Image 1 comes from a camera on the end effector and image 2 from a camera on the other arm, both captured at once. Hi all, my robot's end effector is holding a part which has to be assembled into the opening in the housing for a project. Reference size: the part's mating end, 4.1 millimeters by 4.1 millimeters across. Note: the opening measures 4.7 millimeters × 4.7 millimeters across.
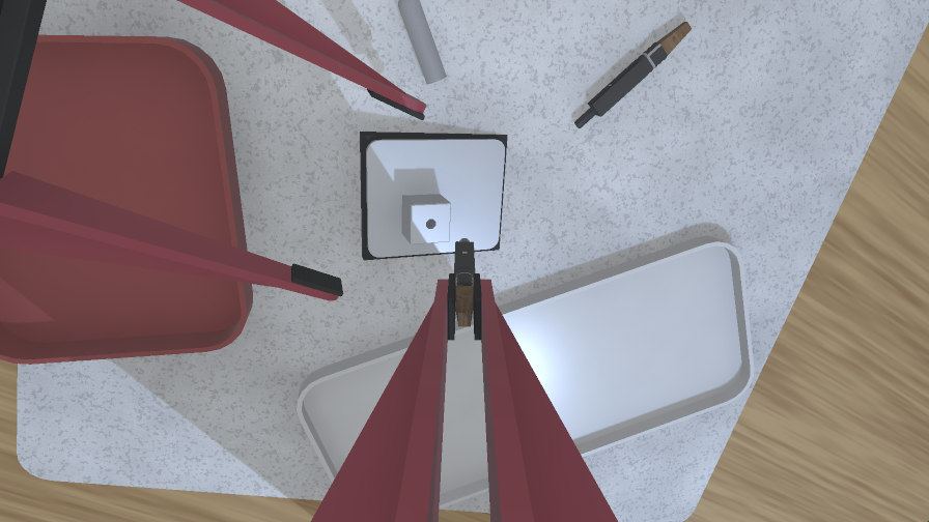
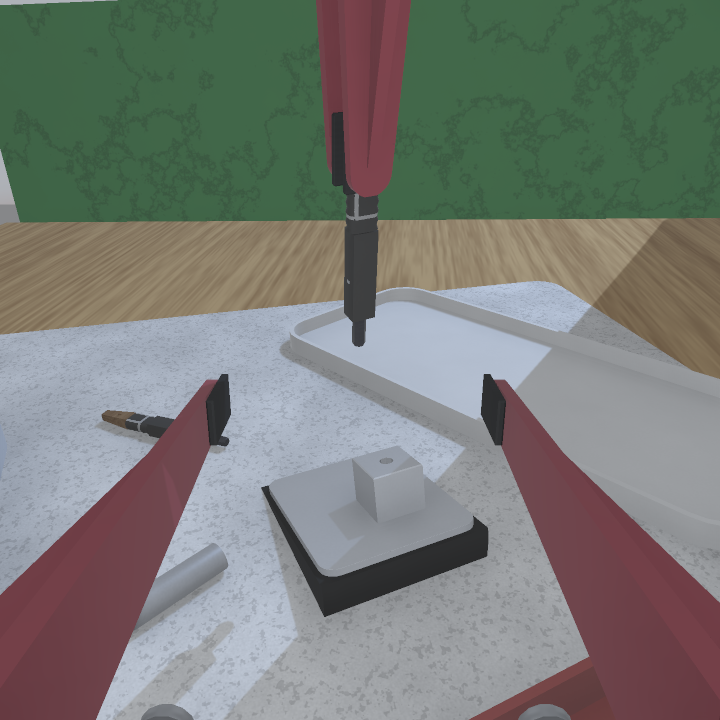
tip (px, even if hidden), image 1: (464, 242)
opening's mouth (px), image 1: (430, 224)
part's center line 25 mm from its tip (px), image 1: (464, 264)
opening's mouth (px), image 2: (386, 460)
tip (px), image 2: (358, 343)
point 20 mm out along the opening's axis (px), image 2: (381, 408)
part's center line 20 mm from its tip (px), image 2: (360, 290)
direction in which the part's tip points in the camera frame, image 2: [-0.02, 0.81, 0.58]
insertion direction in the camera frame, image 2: [0.10, 0.95, 0.30]
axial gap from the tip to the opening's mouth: 44.1 mm
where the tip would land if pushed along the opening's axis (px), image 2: (370, 464)
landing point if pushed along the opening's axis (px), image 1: (432, 211)
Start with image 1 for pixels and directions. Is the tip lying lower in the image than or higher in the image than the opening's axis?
higher
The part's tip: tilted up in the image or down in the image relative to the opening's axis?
down
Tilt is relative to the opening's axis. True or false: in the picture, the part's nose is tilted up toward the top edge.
False
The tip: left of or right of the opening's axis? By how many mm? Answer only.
0.6 mm right
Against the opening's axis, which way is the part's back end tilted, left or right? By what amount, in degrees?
19 deg left
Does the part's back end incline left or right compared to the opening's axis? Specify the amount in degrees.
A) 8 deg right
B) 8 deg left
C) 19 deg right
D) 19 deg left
D
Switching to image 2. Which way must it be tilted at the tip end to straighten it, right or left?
right
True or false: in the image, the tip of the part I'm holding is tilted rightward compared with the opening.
False
